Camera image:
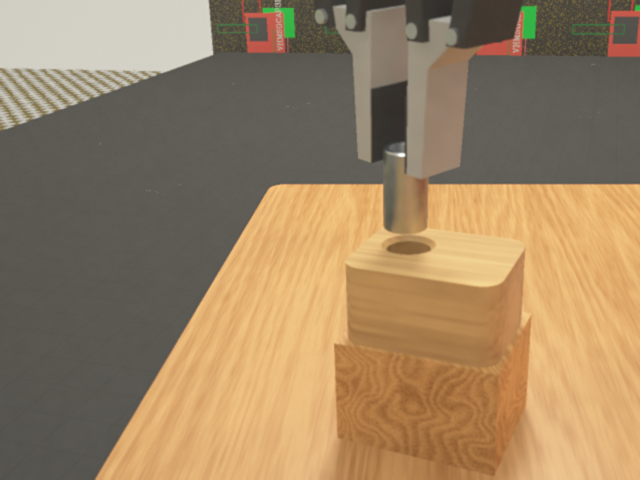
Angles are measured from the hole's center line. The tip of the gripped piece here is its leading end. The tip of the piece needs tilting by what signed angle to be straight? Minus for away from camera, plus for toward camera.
+3°
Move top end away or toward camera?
away
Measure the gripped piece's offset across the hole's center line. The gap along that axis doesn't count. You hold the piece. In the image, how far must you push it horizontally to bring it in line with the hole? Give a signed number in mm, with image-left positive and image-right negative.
-1.1 mm
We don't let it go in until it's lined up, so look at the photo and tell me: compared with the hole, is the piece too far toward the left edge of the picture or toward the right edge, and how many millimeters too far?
Toward the left edge, 1.1 mm
